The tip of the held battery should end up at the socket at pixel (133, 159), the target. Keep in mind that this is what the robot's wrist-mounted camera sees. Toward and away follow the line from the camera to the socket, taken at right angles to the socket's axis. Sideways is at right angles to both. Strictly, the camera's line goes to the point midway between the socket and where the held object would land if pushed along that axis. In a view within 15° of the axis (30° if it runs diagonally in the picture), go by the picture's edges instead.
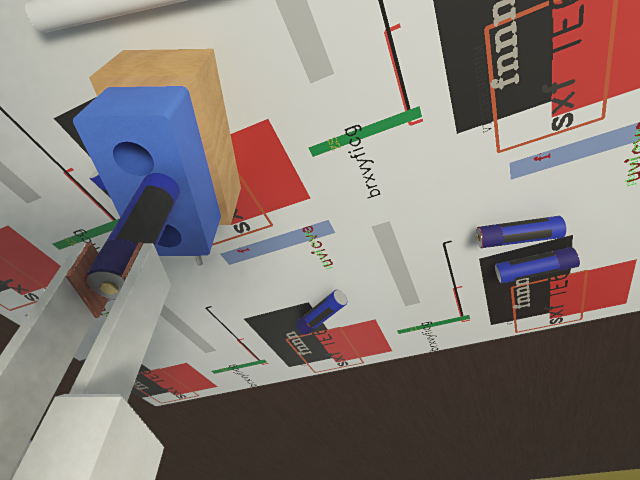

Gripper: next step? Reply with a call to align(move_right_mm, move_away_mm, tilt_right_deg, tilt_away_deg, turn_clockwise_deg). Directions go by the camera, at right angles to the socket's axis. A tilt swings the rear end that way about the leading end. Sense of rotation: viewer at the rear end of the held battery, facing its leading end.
align(-13.6, -2.8, 0, 0, 0)
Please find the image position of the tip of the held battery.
[161, 187]
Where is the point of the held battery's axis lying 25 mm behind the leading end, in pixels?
[139, 230]
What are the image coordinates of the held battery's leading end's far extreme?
[154, 198]
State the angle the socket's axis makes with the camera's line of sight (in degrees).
39.7
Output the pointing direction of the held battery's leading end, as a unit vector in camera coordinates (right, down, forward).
[0.00, -0.69, 0.73]
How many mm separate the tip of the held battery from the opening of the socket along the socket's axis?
3 mm
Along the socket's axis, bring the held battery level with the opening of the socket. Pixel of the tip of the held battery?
[164, 183]
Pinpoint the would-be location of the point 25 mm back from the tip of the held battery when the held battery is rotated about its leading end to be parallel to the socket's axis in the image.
[139, 229]
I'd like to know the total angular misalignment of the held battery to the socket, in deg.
0.5
